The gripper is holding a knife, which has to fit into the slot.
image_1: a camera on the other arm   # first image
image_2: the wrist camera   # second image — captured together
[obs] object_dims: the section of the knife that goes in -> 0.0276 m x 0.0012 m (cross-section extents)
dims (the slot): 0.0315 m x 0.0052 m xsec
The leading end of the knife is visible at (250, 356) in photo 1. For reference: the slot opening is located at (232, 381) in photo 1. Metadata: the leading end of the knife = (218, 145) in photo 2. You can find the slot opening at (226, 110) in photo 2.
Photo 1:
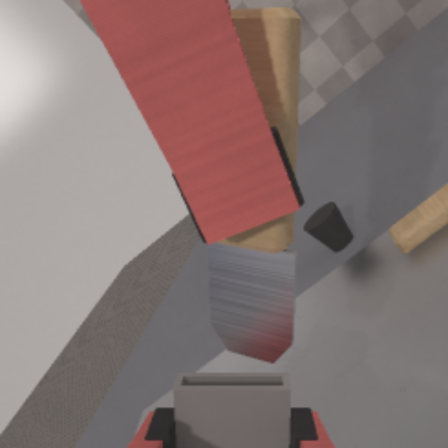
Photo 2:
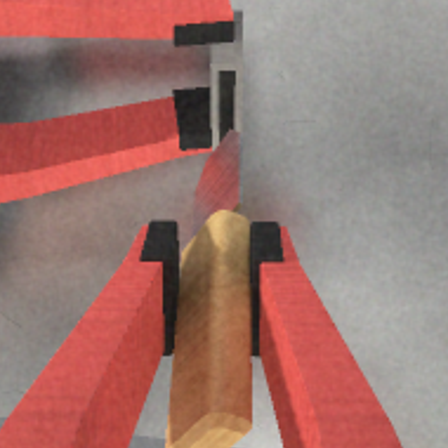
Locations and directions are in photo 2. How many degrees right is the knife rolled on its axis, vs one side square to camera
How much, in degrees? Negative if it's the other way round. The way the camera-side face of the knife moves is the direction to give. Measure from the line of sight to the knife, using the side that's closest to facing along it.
27
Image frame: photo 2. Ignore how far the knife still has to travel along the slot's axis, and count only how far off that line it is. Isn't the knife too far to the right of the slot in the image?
No
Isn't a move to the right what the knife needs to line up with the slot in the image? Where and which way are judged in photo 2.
Yes
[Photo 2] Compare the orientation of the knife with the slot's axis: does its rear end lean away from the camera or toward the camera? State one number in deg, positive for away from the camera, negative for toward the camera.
0
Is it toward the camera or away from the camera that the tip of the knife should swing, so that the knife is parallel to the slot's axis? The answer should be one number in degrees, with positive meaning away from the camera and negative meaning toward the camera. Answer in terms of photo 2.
0
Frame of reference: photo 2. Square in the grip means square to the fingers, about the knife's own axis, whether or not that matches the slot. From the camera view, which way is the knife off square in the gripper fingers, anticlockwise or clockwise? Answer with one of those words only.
clockwise
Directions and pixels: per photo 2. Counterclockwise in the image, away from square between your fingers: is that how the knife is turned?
No
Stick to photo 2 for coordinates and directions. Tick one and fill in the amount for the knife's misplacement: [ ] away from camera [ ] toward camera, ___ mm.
Away from camera, 6 mm
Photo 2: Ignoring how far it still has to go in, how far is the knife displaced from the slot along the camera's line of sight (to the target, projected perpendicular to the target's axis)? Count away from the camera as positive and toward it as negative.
+6 mm
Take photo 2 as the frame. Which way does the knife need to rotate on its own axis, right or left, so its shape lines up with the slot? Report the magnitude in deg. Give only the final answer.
Left, 29°
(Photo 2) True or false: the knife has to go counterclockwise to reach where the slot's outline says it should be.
True.
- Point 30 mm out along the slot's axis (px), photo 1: (231, 293)
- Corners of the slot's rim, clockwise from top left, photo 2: (218, 70), (235, 70), (234, 148), (218, 147)
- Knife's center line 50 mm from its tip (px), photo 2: (213, 278)
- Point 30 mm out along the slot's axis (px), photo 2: (224, 178)
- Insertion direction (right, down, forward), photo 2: [0.01, -0.62, 0.79]
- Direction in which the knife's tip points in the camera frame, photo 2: [0.01, -0.62, 0.79]
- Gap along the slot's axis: 10 mm
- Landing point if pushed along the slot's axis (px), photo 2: (219, 124)
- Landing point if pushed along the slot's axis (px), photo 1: (250, 385)
